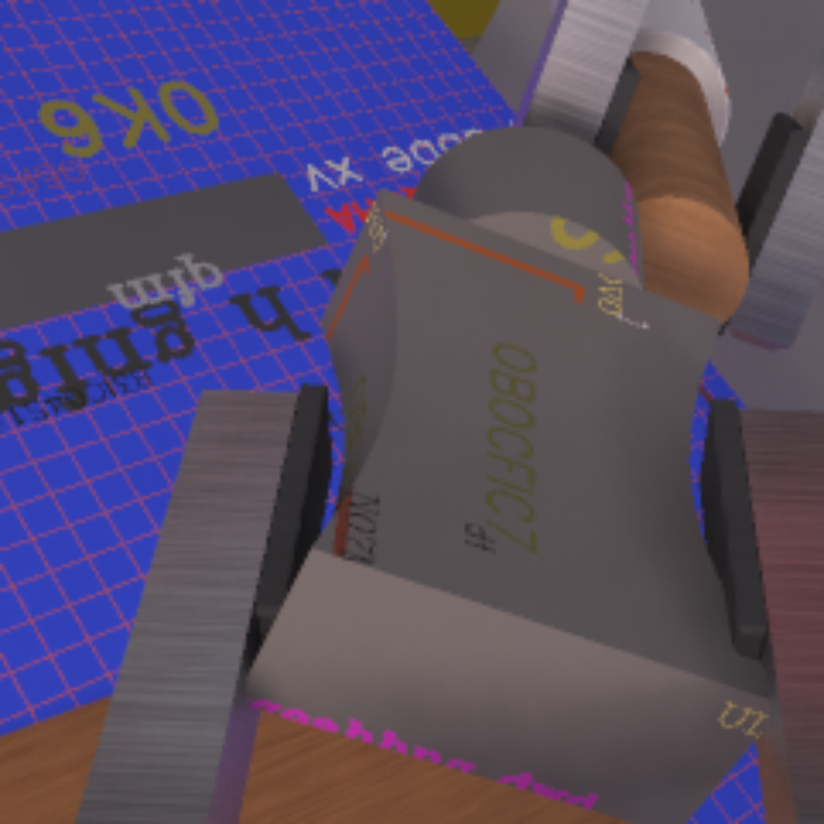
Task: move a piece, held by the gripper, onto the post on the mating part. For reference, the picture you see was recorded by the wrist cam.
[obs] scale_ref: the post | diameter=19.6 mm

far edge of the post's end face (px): (668, 346)

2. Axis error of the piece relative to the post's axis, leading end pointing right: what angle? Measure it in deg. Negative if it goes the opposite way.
0.6

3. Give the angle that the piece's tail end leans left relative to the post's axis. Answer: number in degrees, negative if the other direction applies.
0.6
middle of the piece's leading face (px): (523, 227)
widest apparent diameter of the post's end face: 167 px
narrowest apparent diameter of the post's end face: 148 px
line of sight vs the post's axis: 26.7°

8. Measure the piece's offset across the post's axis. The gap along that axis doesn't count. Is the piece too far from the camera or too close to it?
Too close to the camera, by 7.9 mm.
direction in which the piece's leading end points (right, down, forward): [0.03, -0.58, 0.81]
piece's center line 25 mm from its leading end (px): (519, 356)
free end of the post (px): (665, 273)
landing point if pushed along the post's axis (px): (523, 221)

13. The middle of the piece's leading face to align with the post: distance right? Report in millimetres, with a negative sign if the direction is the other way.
16.1

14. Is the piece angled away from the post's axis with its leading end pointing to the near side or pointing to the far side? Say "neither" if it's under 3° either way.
near side
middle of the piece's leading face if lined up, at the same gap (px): (666, 280)
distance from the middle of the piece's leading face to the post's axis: 17.9 mm
